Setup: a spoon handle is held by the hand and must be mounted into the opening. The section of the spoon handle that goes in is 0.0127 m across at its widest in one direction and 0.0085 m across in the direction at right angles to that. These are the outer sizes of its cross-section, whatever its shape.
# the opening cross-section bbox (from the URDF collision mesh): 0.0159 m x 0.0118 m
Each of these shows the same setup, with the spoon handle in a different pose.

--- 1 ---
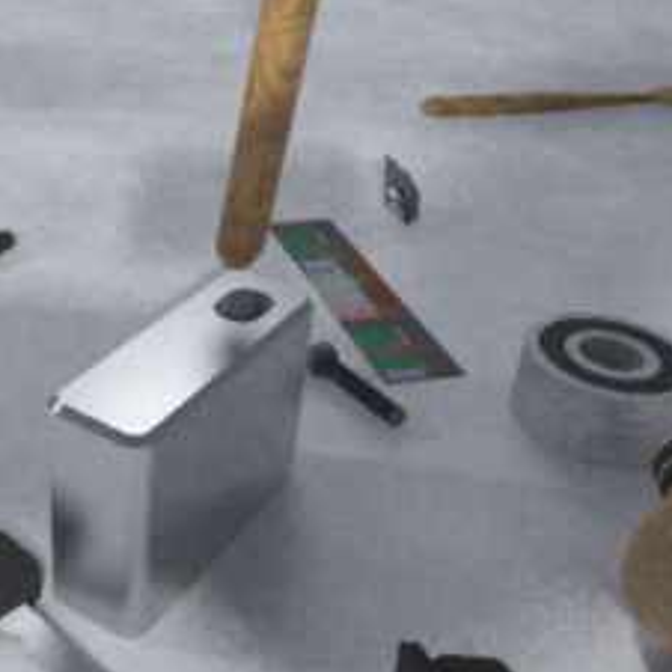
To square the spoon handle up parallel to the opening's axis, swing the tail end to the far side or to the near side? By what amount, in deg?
2° to the near side

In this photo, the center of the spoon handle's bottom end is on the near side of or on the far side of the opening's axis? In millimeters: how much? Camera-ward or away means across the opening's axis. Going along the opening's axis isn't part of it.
1.9 mm to the near side

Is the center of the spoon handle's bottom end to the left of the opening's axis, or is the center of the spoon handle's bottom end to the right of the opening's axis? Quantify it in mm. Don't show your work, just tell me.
2.5 mm left
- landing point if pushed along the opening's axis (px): x=232, y=308
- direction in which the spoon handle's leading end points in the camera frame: [-0.14, 0.86, 0.48]

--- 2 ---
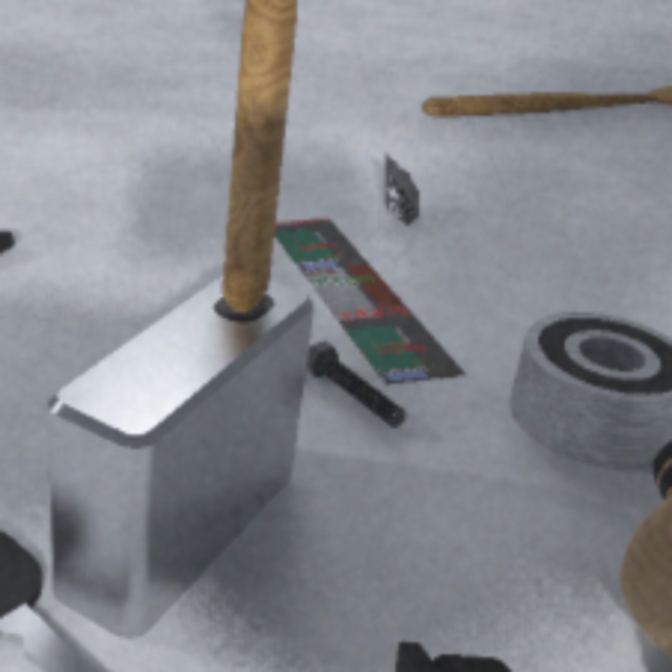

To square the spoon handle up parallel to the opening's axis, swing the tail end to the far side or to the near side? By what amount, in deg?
0°

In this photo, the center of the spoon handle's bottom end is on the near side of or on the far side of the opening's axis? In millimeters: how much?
0.0 mm

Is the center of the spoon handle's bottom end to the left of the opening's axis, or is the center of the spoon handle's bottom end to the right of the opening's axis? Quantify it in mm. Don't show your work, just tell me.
0.0 mm
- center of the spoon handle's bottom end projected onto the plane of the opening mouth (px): x=244, y=305
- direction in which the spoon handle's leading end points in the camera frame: [-0.03, 0.87, 0.50]

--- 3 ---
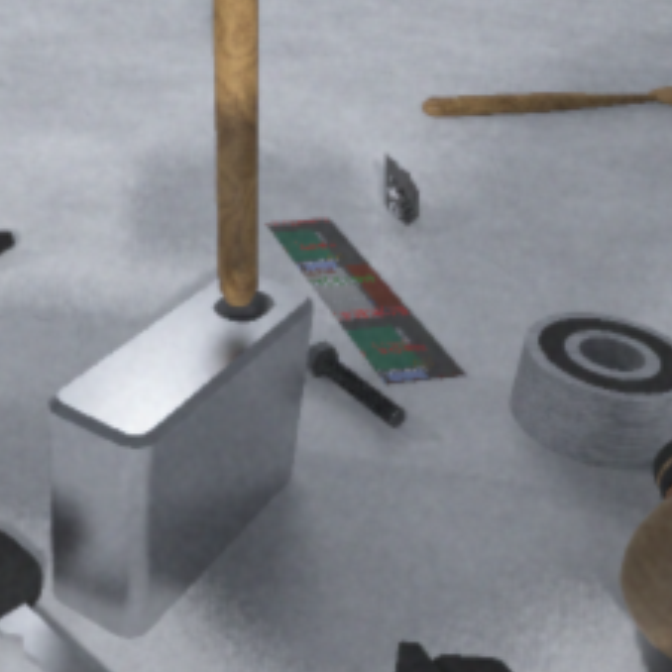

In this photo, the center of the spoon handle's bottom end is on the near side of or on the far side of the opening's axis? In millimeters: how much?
7.7 mm to the near side

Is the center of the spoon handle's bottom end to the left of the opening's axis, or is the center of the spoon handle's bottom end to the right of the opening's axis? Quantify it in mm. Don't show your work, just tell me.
1.4 mm left
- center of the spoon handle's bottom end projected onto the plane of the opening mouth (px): x=236, y=321
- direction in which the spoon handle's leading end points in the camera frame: [0.06, 0.87, 0.49]

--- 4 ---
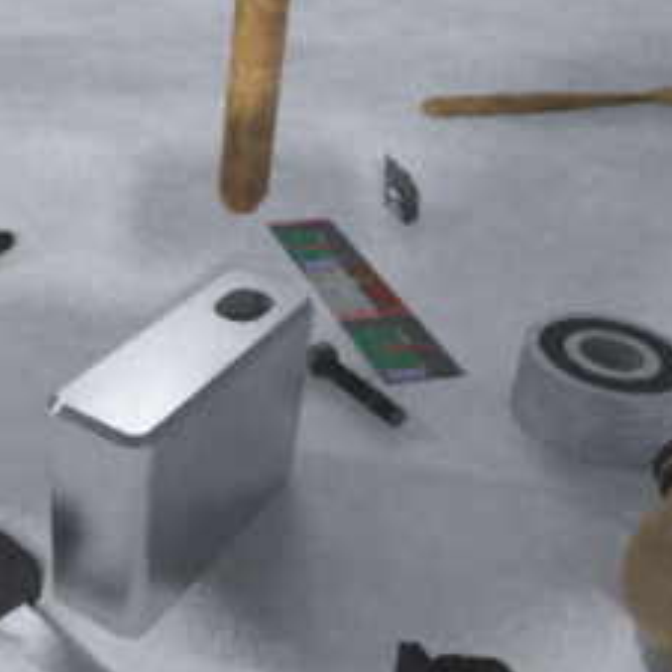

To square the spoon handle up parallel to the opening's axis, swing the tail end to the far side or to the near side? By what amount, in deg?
10° to the near side

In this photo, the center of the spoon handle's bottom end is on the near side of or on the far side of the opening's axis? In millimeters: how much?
4.2 mm to the near side

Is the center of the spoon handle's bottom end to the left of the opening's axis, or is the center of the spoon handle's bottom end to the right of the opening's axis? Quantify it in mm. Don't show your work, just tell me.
2.4 mm left
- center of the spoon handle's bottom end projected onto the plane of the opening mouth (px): x=232, y=313
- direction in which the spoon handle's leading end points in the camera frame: [-0.07, 0.94, 0.34]

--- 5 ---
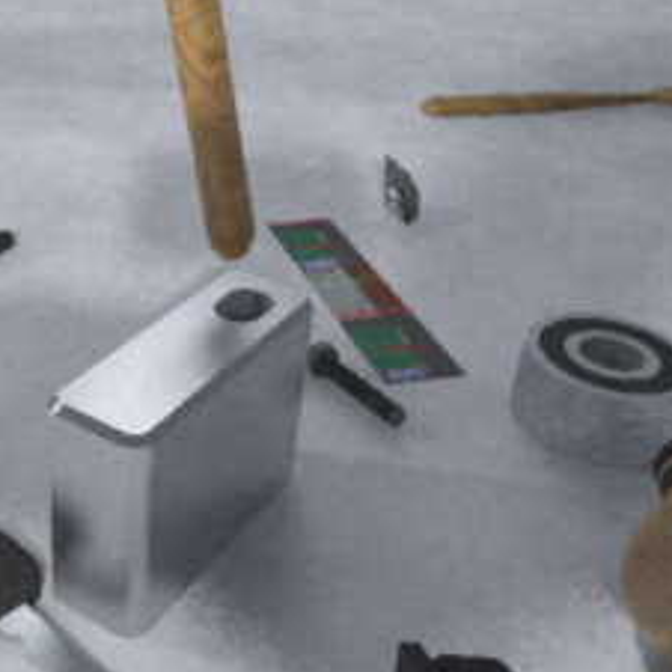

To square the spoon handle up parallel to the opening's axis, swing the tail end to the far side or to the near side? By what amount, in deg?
8° to the near side

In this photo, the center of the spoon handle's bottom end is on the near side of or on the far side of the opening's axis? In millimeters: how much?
3.3 mm to the far side

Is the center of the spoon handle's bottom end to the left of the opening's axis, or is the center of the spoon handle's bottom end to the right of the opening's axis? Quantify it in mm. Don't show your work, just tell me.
3.0 mm left
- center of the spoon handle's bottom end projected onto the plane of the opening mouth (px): x=231, y=296
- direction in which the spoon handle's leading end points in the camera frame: [0.19, 0.92, 0.35]

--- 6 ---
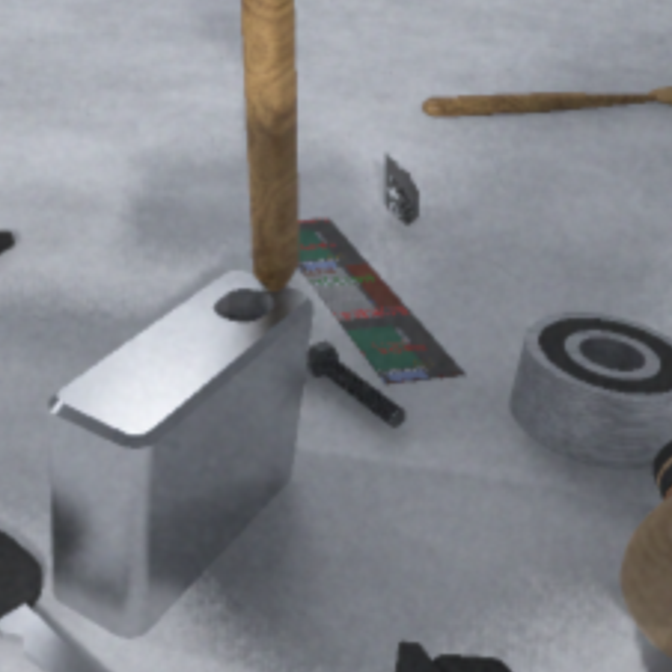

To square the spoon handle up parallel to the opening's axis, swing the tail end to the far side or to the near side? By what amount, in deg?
6° to the far side

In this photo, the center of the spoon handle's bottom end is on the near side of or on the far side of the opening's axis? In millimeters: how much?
10.9 mm to the far side

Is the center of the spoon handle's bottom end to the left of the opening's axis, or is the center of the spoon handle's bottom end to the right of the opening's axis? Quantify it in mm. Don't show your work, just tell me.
6.9 mm right
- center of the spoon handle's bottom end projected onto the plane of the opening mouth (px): x=276, y=284
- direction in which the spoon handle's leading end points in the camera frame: [0.10, 0.81, 0.57]
